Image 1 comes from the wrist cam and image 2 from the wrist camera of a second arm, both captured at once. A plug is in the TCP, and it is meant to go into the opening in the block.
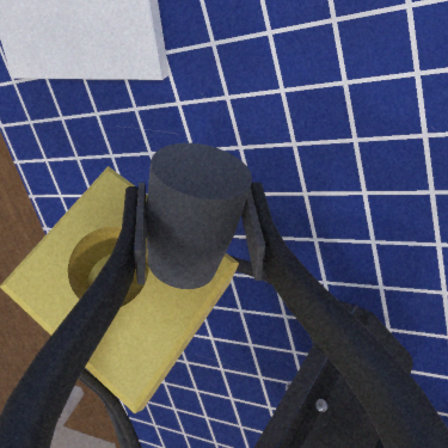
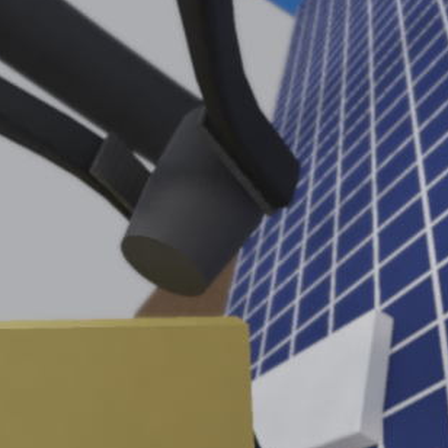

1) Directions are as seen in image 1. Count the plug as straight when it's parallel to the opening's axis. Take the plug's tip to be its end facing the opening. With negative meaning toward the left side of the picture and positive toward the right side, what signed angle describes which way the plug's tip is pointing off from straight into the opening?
-10°

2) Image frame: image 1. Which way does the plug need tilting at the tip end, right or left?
Right

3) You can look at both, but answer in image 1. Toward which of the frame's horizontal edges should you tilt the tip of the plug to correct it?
Toward the top edge

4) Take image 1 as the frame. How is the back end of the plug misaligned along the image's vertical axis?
Tilted up

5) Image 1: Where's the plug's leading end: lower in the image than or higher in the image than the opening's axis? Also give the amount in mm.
Lower, 1.7 mm

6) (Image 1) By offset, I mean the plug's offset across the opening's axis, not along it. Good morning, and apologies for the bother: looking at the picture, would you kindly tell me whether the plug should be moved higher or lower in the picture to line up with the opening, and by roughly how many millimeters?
Higher, by 1.7 mm
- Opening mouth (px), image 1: (108, 266)
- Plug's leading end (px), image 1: (181, 262)
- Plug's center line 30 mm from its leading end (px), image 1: (198, 180)
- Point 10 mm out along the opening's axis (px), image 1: (103, 259)
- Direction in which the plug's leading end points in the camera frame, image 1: [-0.14, 0.88, 0.45]
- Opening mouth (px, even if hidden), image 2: (97, 329)
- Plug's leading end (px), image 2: (162, 267)
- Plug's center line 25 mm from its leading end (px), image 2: (215, 181)
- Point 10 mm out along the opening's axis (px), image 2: (96, 289)
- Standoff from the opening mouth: 11.8 mm
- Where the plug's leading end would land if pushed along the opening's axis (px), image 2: (164, 322)
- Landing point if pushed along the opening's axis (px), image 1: (181, 271)

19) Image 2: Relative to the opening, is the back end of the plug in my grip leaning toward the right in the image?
Yes

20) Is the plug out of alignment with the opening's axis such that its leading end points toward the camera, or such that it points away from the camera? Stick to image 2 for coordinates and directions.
Toward

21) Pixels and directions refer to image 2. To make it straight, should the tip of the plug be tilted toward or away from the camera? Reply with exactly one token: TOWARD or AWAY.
AWAY

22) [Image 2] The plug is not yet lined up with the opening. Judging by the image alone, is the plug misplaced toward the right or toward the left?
Toward the right

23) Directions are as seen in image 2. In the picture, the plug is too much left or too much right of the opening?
Too much right
